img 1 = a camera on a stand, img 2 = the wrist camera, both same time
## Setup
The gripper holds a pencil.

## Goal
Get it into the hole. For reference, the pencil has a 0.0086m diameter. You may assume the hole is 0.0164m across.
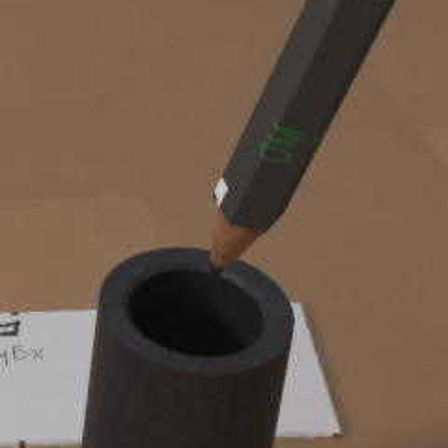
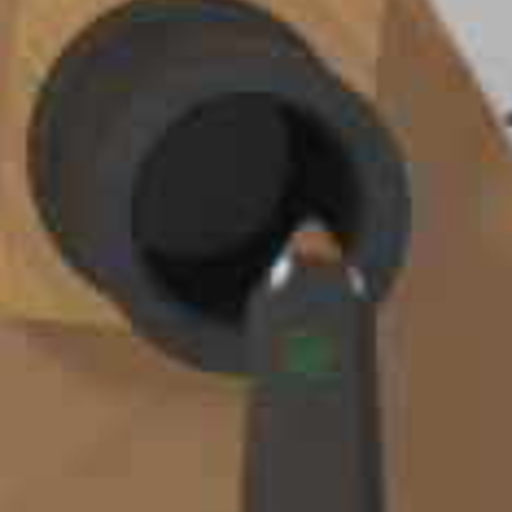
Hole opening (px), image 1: [196, 308]
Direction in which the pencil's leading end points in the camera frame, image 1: [-0.16, 0.68, 0.71]
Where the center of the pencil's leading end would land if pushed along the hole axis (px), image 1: [209, 290]
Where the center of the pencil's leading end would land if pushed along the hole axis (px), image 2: [306, 215]
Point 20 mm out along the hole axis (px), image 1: [215, 175]
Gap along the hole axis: 0.22 cm
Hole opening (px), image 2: [251, 216]
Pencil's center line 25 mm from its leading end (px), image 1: [275, 150]
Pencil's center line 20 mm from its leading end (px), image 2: [312, 339]
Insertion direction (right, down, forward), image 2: [-0.18, -0.31, 0.94]

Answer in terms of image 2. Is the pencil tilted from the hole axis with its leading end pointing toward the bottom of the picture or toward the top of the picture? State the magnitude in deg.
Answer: Up, 15°

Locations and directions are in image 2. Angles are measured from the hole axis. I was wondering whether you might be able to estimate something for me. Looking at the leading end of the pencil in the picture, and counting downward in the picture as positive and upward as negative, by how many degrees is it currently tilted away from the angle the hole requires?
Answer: -15°
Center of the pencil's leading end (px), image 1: [211, 276]
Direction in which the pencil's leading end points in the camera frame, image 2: [-0.02, -0.54, 0.84]
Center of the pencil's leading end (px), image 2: [311, 219]

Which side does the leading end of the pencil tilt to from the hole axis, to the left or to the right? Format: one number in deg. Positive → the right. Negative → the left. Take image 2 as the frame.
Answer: 9

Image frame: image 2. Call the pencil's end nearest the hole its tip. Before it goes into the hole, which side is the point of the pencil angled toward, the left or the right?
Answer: It's angled toward the right.

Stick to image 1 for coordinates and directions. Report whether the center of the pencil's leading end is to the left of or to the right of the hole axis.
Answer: Right

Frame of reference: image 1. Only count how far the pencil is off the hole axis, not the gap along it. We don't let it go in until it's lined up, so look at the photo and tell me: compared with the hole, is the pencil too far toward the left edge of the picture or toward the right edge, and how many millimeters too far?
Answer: Toward the right edge, 1.3 mm
